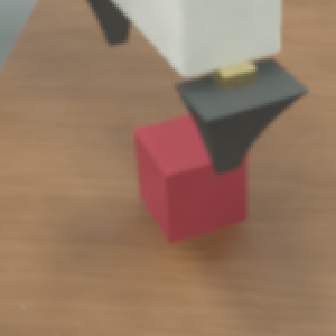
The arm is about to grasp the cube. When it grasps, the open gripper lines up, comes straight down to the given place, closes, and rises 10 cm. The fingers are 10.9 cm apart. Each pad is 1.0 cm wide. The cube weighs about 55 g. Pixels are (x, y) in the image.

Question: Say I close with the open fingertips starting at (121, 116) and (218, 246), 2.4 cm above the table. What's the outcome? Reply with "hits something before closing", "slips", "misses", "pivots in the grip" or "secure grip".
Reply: secure grip
